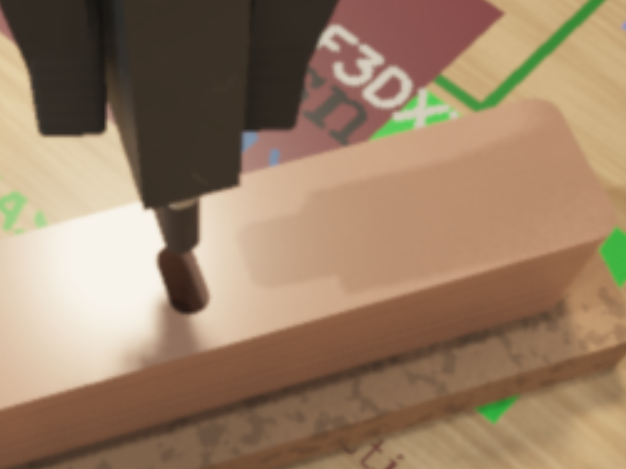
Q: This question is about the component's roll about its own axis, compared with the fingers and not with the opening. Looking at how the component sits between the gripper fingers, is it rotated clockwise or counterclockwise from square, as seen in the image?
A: Counterclockwise
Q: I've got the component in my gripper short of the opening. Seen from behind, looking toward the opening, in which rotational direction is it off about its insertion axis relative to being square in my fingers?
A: Counter-clockwise
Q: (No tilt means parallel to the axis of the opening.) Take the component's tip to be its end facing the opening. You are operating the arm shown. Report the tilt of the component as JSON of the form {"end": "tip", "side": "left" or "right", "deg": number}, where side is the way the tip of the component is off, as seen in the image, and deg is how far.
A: {"end": "tip", "side": "right", "deg": 3}
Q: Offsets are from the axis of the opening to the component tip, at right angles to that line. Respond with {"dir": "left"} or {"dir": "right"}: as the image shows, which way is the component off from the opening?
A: {"dir": "left"}
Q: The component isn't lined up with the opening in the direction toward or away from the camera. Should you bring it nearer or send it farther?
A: Nearer
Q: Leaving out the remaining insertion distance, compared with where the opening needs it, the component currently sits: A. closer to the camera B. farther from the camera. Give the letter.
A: B
